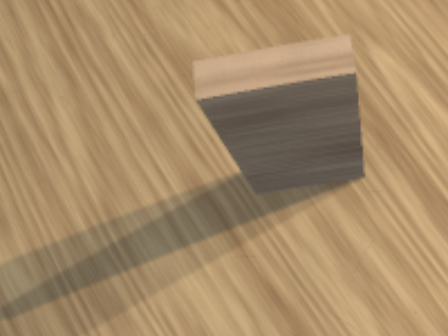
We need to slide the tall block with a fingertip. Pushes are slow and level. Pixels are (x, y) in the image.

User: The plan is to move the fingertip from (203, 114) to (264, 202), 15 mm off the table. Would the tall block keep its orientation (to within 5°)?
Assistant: No
